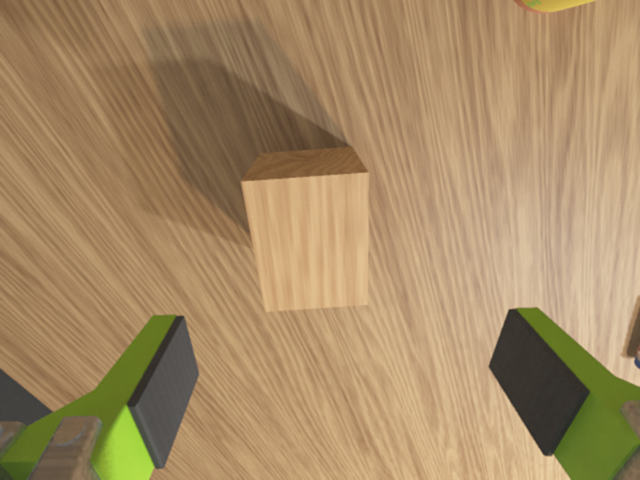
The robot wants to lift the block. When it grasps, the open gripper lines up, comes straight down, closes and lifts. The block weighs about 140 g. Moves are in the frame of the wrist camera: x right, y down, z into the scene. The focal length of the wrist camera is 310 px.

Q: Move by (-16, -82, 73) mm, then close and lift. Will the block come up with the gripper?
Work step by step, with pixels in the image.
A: Open fingertips: (219, 145) and (390, 144)
Their height above the table: 16 mm
Way in: clear.
The fingers overlap it by 42 mm from their tips.
Width at the pads: 54 mm
Once gripped, the pads press on it head-on.
Weight: about 140 g
Center of mass: (311, 225), 35 mm horizontally from the middle of where it's gripped
The pads can hold that.
Answer: Yes
